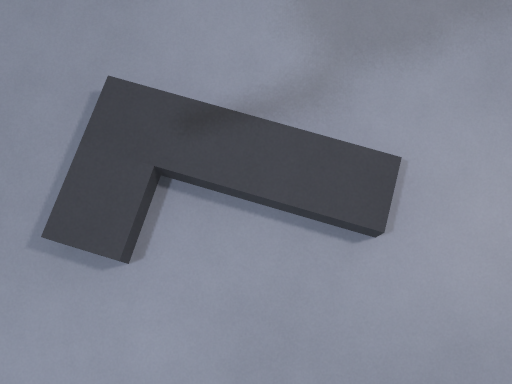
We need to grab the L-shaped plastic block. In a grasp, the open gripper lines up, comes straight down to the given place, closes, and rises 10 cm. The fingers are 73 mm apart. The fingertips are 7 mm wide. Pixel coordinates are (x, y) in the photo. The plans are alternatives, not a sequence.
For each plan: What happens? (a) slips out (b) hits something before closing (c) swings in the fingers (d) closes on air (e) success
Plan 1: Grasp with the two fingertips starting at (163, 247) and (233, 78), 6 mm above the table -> e
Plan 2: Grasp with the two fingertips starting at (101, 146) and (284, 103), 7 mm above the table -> b
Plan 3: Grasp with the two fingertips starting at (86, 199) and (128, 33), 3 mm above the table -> b
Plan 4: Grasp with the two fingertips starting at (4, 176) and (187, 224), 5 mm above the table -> e
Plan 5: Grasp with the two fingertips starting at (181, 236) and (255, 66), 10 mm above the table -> e
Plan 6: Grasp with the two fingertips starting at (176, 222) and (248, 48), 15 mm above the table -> d
